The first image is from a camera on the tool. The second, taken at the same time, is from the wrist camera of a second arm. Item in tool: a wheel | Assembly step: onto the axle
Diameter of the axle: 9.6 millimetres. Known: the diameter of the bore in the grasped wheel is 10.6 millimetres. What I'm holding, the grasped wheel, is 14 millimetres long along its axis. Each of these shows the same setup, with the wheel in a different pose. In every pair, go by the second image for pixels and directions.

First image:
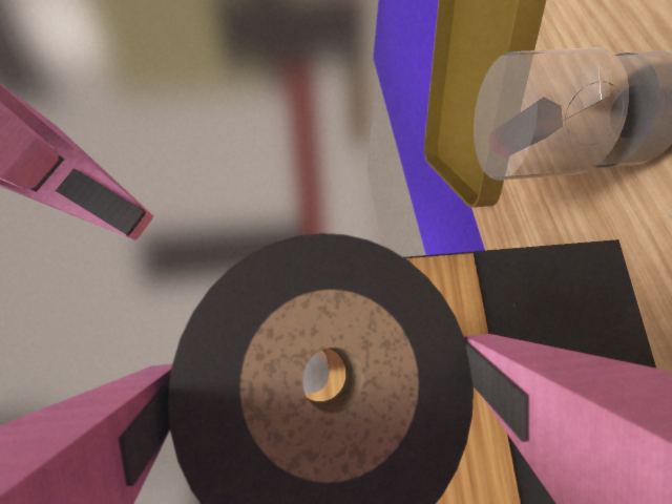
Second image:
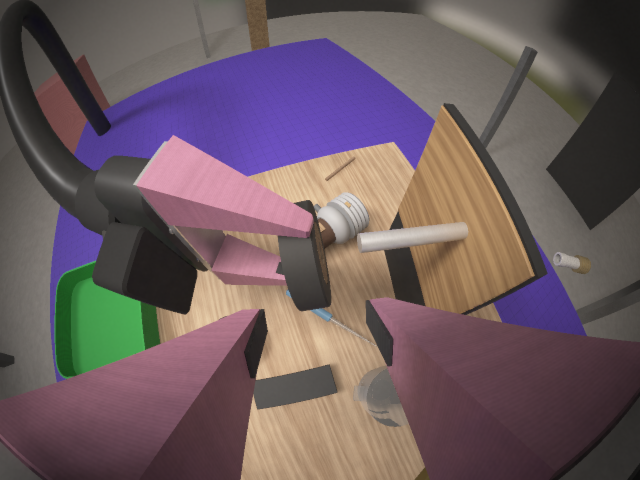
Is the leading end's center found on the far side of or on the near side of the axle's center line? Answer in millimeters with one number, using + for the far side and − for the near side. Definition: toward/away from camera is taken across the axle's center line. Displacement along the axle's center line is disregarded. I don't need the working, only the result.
+2
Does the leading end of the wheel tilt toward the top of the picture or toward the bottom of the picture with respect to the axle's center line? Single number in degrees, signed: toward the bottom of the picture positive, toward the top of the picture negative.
-4
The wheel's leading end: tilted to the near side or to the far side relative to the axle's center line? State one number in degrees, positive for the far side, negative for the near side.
-9

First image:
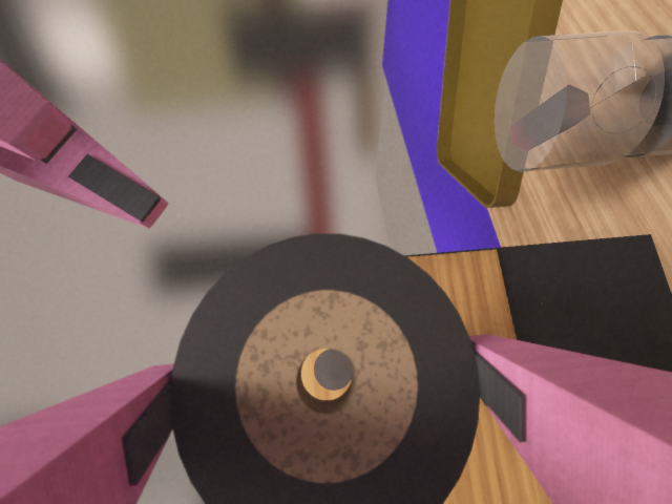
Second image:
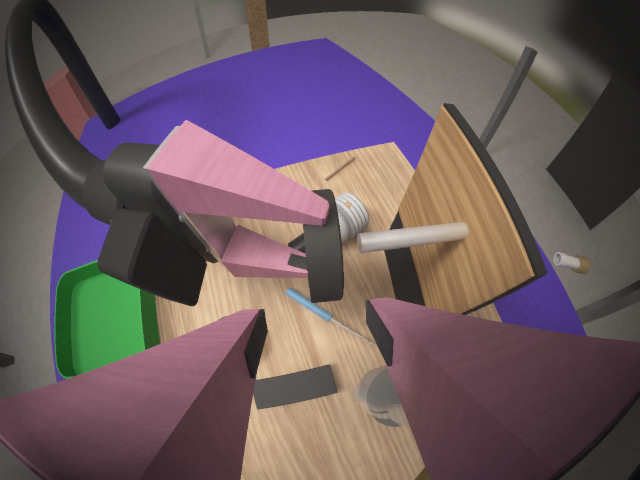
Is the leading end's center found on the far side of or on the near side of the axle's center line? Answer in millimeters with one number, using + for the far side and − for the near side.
-1
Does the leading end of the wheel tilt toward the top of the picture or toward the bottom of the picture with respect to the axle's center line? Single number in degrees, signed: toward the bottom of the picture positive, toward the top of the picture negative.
+1
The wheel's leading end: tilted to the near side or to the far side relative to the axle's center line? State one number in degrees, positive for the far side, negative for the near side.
-2

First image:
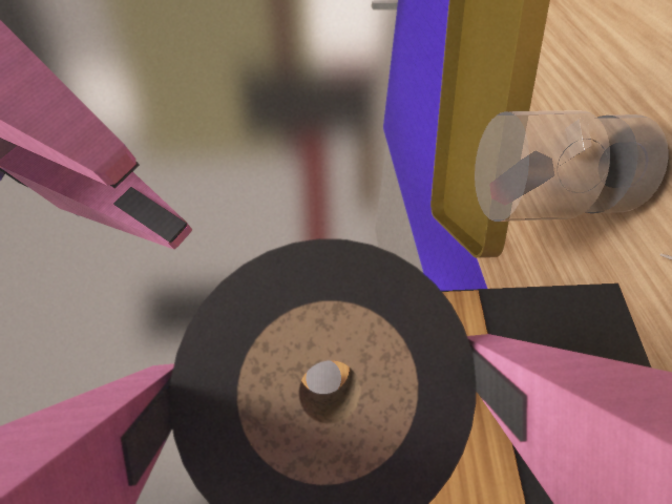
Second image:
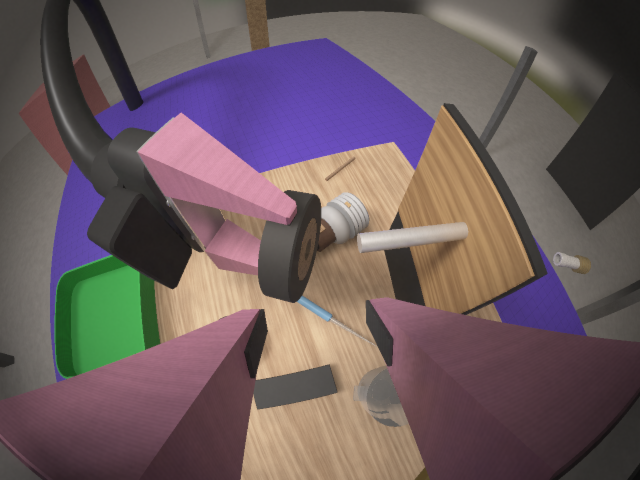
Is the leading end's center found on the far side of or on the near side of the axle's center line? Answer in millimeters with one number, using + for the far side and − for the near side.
0
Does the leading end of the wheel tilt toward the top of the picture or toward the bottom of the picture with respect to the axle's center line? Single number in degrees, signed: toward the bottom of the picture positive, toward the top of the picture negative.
+18
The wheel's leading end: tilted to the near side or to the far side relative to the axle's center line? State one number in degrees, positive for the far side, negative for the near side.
-13
